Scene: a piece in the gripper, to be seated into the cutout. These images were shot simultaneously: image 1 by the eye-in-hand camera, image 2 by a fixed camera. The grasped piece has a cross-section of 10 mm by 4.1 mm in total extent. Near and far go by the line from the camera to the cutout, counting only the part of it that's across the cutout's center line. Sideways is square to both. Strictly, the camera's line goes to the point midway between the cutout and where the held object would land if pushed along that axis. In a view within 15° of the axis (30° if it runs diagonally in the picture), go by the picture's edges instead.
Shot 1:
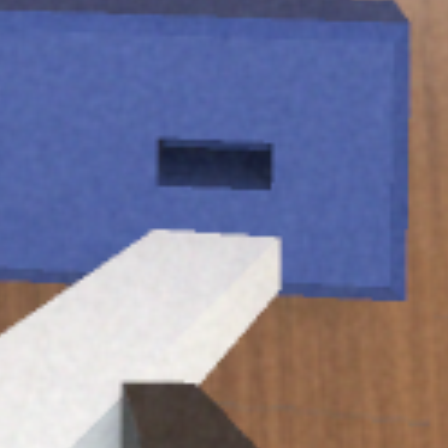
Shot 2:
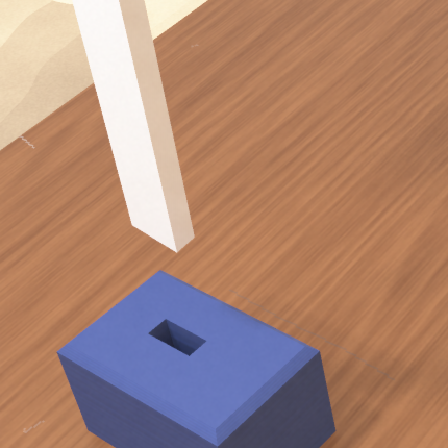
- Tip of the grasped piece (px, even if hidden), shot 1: x=217, y=258
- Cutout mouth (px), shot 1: x=214, y=164
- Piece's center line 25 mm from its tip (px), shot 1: x=155, y=313
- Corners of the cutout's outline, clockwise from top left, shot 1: x=157, y=138, x=272, y=142, x=271, y=190, x=156, y=185
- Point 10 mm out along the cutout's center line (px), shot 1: x=213, y=186
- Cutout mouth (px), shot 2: x=177, y=337
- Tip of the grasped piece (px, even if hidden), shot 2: x=163, y=233
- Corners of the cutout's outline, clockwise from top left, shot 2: x=147, y=333, x=165, y=318, x=207, y=340, x=189, y=356
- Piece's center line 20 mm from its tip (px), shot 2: x=143, y=147
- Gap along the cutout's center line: 20.7 mm
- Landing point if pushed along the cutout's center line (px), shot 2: x=190, y=323
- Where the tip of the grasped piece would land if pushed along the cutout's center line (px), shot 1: x=219, y=205
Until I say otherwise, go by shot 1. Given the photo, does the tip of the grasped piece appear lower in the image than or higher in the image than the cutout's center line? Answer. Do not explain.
Lower
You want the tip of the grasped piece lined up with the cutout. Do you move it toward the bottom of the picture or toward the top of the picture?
Up
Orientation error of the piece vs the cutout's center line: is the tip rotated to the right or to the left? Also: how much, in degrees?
9° right
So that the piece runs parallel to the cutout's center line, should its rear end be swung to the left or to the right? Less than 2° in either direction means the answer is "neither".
Right
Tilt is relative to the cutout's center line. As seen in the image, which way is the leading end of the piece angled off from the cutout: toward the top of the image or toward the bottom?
bottom
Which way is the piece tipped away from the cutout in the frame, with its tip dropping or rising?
dropping
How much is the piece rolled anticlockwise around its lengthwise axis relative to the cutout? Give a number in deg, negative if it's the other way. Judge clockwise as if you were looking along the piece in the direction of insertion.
+1
